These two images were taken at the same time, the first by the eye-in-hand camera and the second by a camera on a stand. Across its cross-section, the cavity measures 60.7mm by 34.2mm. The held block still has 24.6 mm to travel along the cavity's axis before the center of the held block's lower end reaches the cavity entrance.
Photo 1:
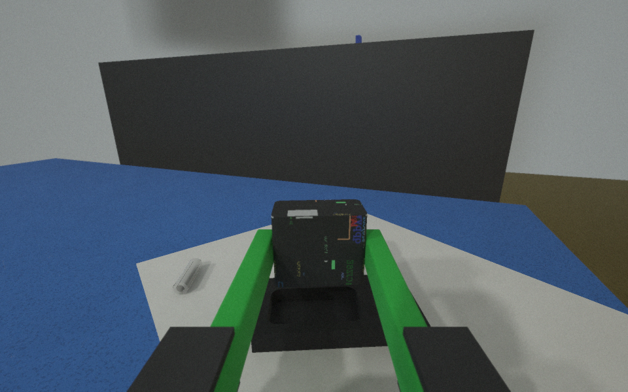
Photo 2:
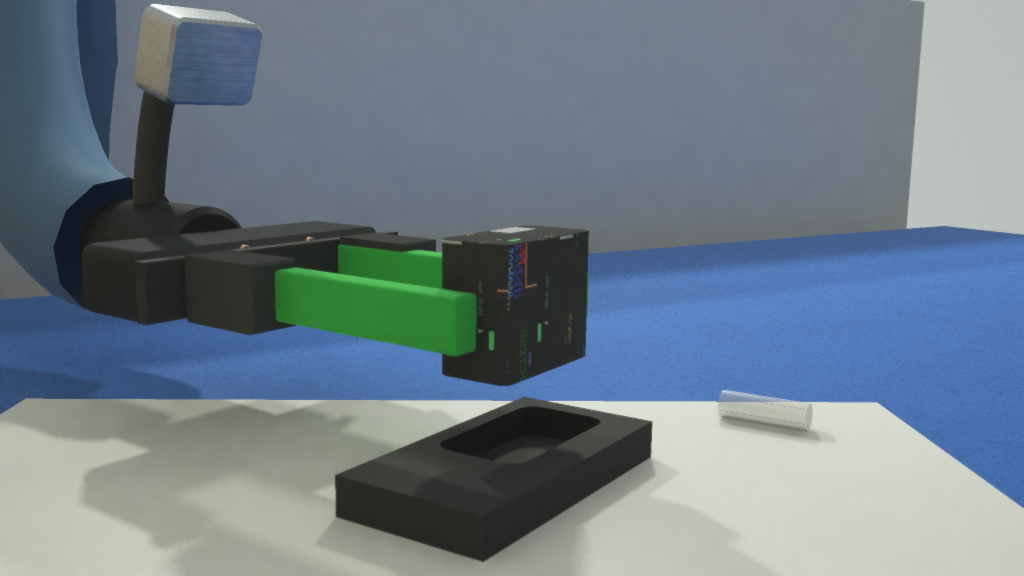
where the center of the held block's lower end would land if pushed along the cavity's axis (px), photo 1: (318, 305)
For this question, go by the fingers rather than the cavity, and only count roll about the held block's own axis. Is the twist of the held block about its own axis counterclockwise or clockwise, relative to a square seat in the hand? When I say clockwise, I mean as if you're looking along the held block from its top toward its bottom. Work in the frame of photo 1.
counterclockwise
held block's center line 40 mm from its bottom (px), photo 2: (518, 248)
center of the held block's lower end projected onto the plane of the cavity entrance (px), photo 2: (515, 433)
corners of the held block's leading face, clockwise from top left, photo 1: (278, 262), (356, 260), (364, 284), (274, 288)
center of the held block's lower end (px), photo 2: (516, 364)
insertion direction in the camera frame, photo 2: [-0.01, 0.99, 0.17]
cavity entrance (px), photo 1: (314, 303)
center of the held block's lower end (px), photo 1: (318, 273)
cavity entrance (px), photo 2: (523, 432)
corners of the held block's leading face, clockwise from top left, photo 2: (437, 374), (525, 345), (589, 355), (506, 387)
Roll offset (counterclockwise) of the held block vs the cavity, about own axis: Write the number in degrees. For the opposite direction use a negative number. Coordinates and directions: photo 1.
0
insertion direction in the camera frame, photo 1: [0.00, 0.96, 0.30]
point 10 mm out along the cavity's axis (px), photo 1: (314, 291)
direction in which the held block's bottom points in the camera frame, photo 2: [-0.01, 0.99, 0.17]
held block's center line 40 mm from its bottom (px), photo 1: (318, 215)
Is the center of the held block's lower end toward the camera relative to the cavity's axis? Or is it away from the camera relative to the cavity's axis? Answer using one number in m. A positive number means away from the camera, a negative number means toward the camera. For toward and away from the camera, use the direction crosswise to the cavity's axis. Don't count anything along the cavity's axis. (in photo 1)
-0.0015
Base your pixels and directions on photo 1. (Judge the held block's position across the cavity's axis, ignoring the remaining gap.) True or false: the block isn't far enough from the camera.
True
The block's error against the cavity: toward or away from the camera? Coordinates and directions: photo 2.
Toward
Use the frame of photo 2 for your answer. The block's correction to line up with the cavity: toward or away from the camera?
Away
